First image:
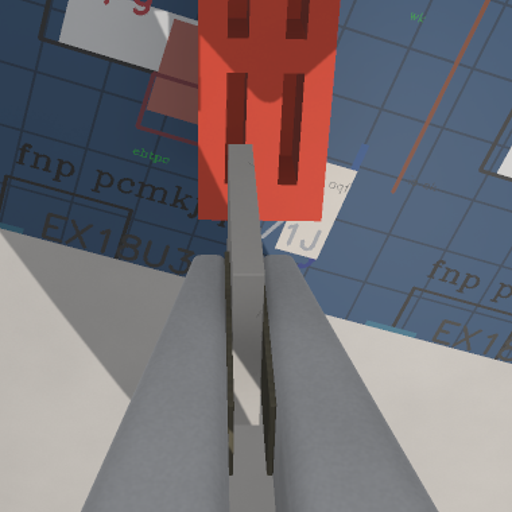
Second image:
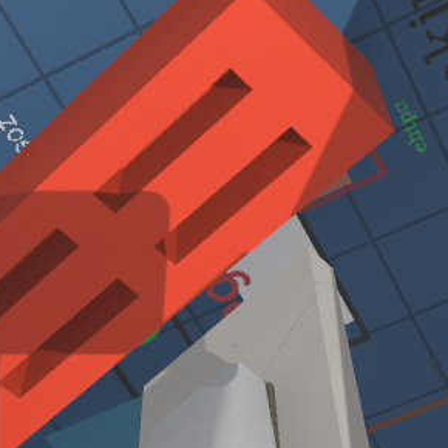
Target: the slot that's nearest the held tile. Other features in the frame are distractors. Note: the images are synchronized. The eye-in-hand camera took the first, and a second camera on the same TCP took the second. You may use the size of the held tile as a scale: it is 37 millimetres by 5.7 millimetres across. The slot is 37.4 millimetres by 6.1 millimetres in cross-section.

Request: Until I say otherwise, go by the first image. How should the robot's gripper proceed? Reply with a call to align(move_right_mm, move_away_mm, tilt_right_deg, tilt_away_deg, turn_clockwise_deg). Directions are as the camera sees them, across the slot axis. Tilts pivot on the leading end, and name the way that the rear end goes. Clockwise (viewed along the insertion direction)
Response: align(0.0, 0.0, 0, -1, 1)
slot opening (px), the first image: [235, 130]
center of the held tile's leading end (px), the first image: [239, 210]
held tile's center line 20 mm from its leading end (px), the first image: [241, 259]
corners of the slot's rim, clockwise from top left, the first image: [226, 72], [247, 72], [244, 184], [224, 184]
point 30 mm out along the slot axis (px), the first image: [237, 180]
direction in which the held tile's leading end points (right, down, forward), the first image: [0.00, -0.44, 0.90]
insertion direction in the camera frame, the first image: [0.01, -0.43, 0.90]
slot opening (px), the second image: [231, 198]
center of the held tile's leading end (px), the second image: [235, 328]
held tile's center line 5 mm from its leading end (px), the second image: [236, 346]
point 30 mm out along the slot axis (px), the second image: [234, 279]
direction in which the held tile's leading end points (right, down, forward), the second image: [0.00, -0.44, 0.90]
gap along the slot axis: 44.9 mm
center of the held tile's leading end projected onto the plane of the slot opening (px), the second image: [231, 198]
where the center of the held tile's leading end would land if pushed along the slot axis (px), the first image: [235, 130]
